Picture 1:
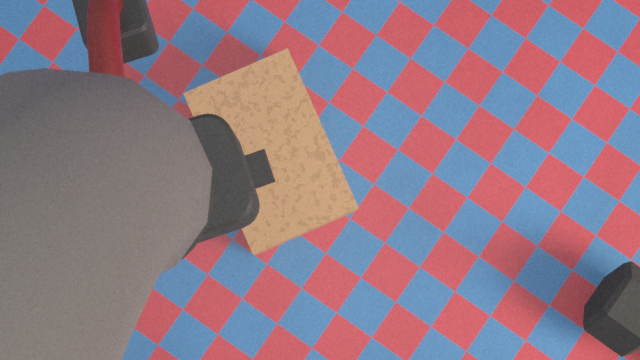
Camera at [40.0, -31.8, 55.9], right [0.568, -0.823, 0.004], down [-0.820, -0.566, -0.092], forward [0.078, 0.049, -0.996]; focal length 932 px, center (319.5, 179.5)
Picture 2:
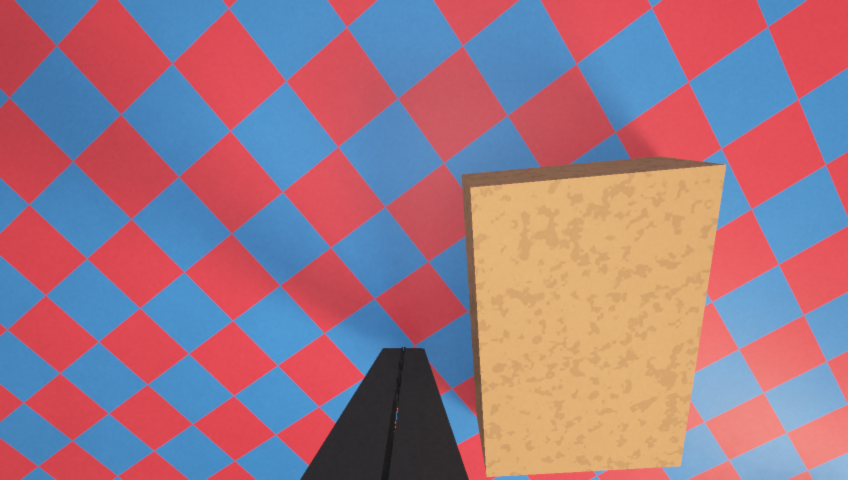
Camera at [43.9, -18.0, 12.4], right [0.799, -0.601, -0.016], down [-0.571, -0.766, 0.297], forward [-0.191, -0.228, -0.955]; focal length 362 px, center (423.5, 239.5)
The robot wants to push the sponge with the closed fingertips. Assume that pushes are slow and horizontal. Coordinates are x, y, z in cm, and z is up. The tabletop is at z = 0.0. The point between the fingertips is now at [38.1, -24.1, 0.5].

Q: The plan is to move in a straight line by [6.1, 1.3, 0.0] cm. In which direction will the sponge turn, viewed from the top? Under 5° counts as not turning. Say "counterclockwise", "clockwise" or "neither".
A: clockwise

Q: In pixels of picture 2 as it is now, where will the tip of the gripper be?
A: [520, 235]

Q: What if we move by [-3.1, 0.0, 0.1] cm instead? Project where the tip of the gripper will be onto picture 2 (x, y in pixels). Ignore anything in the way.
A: [341, 395]

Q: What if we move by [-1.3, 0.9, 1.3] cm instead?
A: [357, 374]

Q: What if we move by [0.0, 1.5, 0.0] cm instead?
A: [380, 325]
